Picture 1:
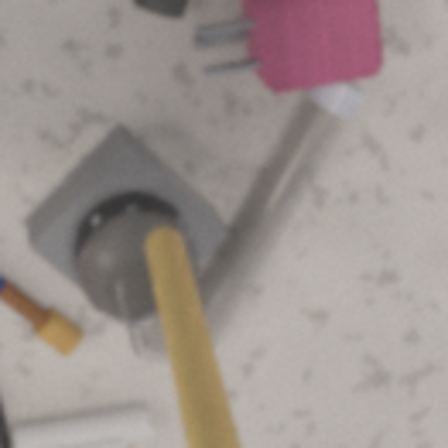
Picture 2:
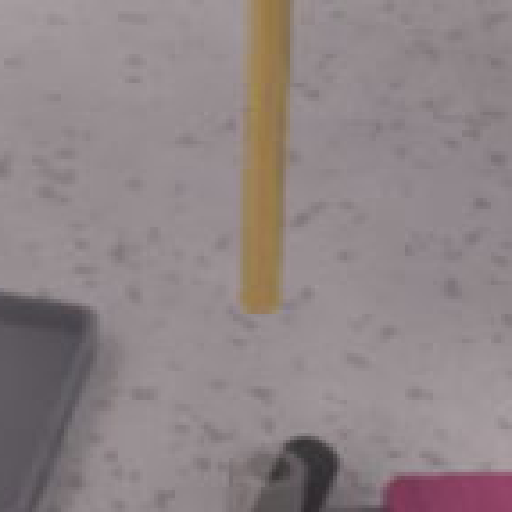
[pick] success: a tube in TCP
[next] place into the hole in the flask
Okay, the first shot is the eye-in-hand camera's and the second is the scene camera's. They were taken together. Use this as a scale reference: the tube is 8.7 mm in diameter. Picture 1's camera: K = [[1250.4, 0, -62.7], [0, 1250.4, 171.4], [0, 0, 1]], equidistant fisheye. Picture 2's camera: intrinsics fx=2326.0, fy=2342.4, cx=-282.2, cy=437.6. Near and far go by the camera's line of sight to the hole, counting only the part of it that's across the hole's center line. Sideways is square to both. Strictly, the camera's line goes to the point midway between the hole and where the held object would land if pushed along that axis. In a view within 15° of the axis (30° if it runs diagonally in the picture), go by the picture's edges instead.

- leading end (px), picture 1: (163, 245)
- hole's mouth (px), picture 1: (161, 336)
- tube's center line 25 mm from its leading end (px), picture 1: (173, 283)
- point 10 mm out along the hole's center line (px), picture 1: (167, 355)
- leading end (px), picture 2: (260, 303)
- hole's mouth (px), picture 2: (268, 467)
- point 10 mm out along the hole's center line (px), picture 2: (273, 430)
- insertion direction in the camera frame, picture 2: [0.04, 0.79, 0.61]
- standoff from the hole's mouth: 19 mm
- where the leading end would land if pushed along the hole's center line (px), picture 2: (251, 372)
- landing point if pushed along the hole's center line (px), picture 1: (152, 214)
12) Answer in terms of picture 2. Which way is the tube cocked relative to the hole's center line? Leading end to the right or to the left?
right
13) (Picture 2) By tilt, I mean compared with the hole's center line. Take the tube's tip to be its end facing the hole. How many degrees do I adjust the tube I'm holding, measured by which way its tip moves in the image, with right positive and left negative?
-4°
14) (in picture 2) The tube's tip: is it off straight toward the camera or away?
Toward, by 4°.
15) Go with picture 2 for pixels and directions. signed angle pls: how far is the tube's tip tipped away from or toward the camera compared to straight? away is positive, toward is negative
-4°
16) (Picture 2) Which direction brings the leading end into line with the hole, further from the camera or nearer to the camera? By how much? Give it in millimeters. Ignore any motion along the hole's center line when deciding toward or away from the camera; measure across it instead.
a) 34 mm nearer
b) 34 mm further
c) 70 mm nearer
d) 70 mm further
a
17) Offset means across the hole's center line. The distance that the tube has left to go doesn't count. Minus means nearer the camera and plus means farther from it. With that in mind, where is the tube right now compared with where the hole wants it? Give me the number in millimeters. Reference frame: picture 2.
+34 mm
